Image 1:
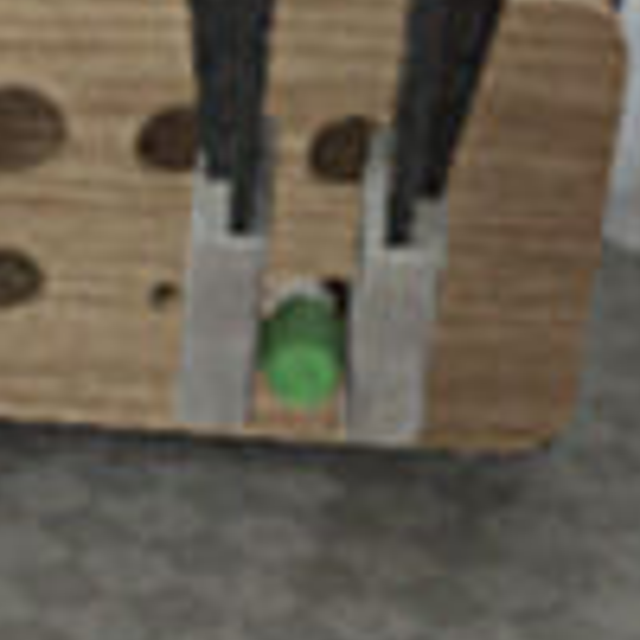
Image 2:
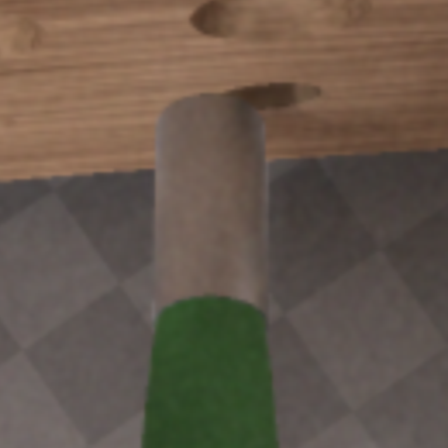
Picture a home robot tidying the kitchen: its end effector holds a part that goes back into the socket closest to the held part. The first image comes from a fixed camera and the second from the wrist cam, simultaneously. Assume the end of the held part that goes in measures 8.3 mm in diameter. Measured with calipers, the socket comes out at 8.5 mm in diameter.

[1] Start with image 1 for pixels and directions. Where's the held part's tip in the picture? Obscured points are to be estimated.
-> (300, 311)
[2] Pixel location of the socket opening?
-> (334, 309)
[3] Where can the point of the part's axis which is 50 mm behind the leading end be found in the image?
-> (302, 356)
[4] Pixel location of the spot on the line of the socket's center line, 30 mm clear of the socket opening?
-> (350, 423)
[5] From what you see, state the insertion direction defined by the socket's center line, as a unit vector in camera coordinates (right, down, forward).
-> [0.14, -0.46, 0.88]
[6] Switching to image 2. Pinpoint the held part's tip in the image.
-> (210, 124)
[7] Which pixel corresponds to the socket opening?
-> (266, 100)
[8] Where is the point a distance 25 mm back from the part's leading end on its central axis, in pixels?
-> (210, 418)
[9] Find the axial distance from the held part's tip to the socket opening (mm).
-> 2 mm
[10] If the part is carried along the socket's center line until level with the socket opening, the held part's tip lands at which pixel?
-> (208, 104)
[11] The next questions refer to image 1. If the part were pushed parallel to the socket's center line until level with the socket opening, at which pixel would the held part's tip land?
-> (299, 305)
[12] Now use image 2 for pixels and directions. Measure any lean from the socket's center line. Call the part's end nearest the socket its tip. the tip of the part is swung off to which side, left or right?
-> right
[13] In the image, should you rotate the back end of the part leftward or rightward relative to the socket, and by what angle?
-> Rightward, 4°
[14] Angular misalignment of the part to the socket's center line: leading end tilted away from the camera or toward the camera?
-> Away
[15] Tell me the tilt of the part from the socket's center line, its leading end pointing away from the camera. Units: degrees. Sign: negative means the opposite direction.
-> 21
